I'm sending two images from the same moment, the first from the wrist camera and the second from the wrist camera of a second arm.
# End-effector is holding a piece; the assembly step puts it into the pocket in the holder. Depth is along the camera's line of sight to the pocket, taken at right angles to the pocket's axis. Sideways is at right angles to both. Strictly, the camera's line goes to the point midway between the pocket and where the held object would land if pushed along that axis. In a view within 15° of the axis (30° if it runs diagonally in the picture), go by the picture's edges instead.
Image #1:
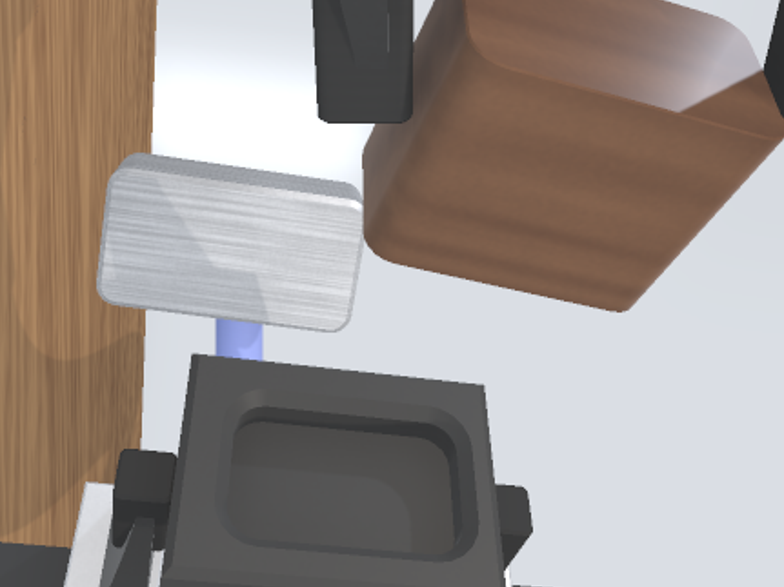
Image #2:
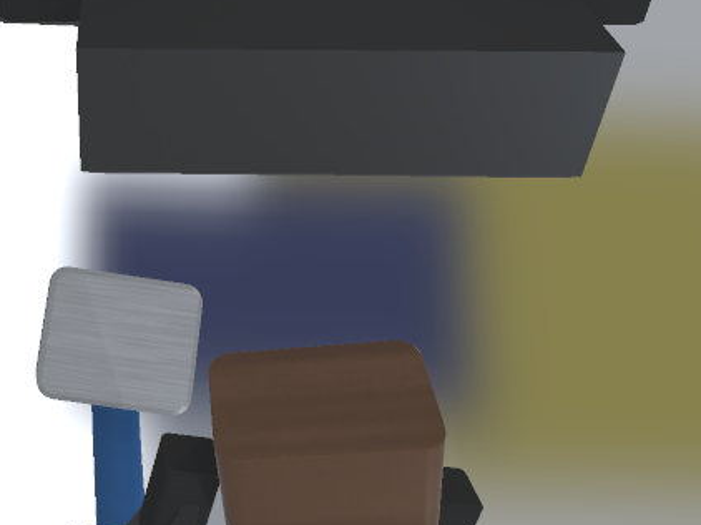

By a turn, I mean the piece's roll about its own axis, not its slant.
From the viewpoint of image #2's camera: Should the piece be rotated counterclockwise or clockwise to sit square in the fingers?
counterclockwise
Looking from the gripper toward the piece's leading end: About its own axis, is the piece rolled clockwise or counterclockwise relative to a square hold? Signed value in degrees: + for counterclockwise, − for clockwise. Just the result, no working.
2
